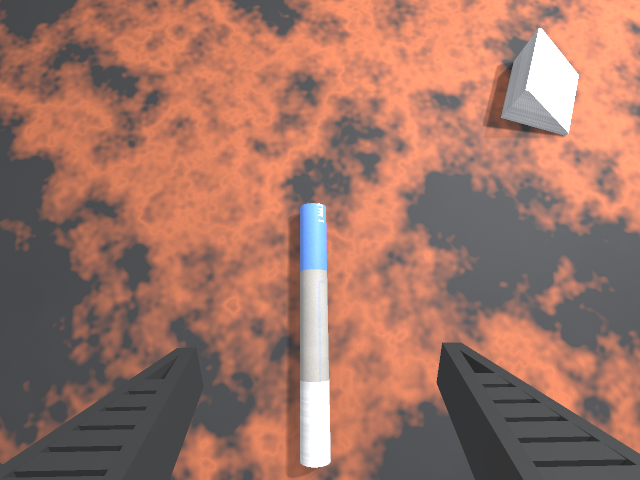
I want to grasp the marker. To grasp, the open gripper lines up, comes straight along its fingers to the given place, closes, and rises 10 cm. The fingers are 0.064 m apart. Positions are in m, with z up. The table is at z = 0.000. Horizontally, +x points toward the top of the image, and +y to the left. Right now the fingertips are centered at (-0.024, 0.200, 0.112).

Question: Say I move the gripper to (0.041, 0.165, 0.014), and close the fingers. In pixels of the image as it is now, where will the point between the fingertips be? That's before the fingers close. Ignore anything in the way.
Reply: (379, 227)

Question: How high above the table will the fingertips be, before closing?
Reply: 0.014 m

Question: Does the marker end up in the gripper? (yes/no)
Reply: no

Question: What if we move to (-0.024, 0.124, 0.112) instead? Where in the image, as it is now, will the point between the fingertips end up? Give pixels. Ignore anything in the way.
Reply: (601, 365)

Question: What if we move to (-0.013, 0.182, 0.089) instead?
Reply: (371, 321)

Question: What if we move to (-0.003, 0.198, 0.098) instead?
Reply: (325, 290)

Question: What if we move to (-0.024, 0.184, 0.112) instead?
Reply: (381, 365)

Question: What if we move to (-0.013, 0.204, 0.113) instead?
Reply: (304, 324)

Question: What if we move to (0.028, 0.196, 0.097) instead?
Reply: (332, 201)

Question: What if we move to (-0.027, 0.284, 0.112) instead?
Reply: (4, 378)

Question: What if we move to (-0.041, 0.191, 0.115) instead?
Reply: (357, 442)
